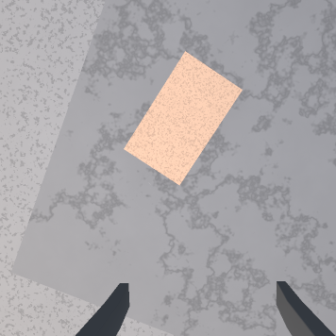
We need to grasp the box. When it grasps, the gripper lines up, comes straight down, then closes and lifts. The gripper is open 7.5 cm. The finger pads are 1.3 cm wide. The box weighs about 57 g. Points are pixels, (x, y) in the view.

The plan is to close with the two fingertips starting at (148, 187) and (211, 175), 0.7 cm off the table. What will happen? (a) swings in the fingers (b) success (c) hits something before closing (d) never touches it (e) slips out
e
